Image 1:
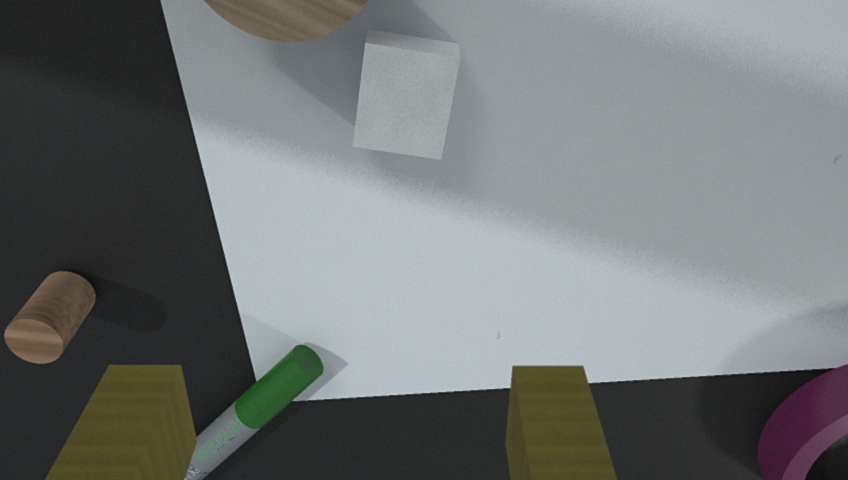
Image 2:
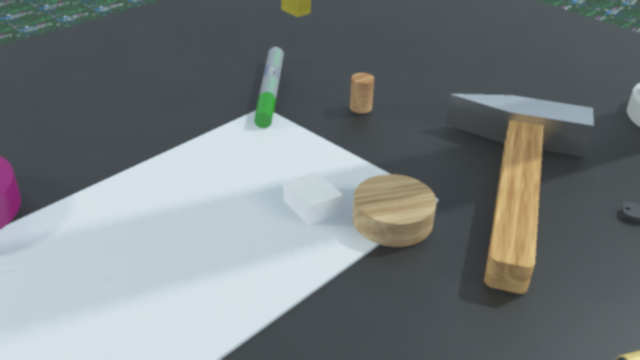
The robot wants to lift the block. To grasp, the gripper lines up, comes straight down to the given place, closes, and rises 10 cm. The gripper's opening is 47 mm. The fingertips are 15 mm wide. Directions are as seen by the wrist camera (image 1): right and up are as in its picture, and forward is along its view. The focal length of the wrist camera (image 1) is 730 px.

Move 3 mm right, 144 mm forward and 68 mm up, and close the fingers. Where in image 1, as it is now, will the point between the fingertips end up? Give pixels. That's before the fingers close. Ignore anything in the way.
(401, 111)

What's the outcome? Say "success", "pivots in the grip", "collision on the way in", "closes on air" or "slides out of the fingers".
success
